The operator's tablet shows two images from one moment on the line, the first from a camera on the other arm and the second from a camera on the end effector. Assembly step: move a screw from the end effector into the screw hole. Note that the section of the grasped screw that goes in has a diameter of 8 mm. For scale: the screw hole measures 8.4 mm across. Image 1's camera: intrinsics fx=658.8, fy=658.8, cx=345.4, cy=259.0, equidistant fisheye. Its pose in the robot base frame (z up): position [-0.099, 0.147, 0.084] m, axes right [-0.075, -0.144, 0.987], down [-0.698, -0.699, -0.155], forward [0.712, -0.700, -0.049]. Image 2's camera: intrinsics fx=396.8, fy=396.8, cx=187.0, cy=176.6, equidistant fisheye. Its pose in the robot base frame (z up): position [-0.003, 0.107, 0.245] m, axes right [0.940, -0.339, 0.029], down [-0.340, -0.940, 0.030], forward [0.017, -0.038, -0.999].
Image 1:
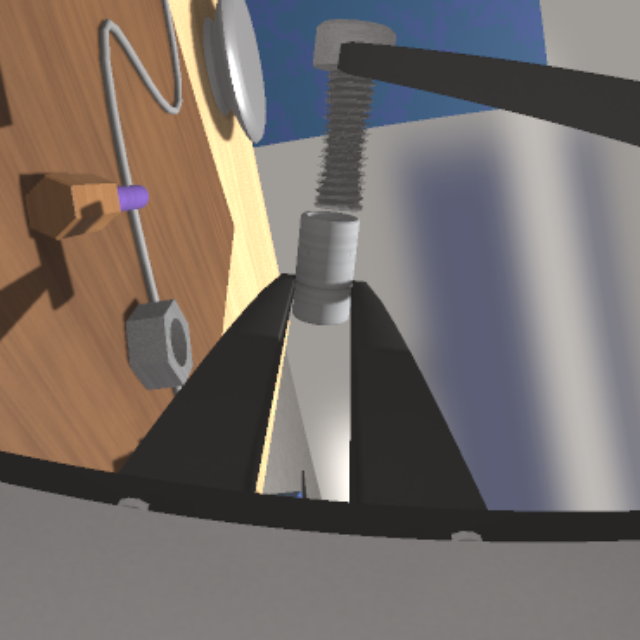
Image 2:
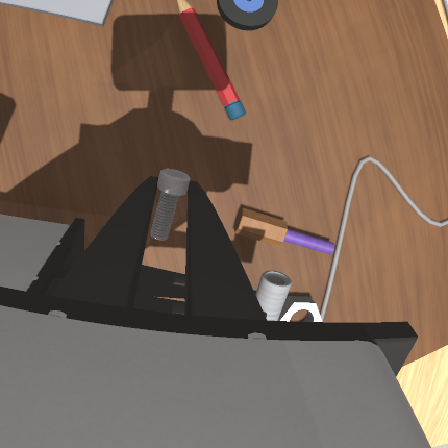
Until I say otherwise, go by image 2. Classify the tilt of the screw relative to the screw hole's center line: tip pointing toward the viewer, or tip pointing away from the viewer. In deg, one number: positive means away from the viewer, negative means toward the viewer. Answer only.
-1
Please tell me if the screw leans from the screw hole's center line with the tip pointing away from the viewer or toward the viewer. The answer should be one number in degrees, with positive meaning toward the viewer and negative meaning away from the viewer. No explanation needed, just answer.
1
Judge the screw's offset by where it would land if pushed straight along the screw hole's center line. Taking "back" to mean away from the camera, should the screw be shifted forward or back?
back
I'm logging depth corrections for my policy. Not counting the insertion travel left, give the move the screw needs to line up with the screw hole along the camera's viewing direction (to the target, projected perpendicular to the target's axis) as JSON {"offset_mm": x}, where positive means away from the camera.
{"offset_mm": 11.6}
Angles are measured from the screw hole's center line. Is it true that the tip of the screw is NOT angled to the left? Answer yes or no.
no
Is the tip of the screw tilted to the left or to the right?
The tip is tilted to the left.
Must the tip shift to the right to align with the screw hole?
yes
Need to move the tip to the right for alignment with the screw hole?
yes
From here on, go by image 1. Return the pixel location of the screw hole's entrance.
(330, 216)
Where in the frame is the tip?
(338, 208)
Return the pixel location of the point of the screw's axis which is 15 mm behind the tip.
(348, 112)
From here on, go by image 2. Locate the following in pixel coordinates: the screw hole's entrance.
(277, 277)
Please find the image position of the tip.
(158, 235)
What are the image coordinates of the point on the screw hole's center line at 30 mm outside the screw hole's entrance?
(296, 219)
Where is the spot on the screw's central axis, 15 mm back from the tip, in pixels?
(167, 204)
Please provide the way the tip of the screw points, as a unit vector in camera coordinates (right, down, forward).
[-0.26, 0.92, 0.28]
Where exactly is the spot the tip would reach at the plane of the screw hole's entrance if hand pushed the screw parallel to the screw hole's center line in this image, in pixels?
(154, 258)
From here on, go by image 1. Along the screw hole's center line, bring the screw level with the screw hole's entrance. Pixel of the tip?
(330, 278)
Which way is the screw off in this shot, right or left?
It's off to the right.
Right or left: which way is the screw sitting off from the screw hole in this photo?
right
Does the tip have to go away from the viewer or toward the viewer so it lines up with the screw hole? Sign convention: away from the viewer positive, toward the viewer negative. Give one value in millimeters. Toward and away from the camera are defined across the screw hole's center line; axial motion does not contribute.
56.4
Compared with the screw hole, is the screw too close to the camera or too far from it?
Too close
